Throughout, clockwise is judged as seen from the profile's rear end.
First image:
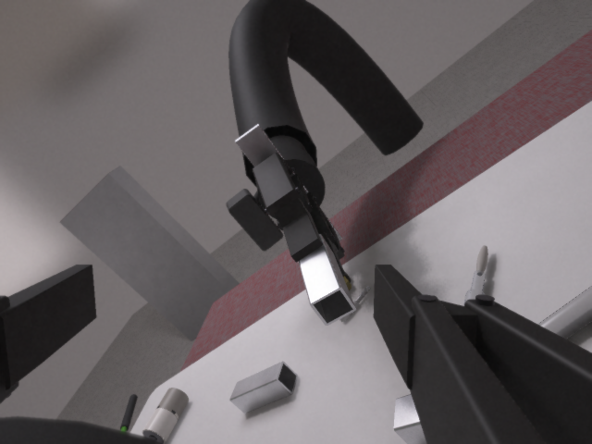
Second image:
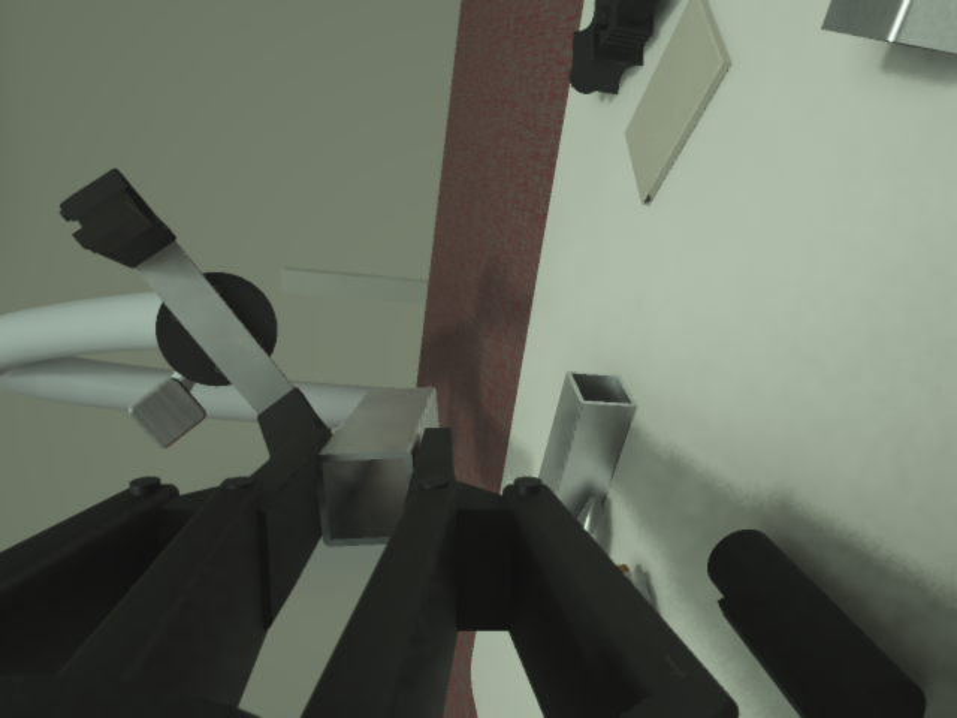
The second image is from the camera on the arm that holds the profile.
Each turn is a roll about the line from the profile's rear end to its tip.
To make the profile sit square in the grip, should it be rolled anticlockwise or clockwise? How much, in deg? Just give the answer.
clockwise, 4 deg
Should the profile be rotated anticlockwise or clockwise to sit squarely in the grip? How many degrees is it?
clockwise, 4 deg
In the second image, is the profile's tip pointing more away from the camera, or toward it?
away
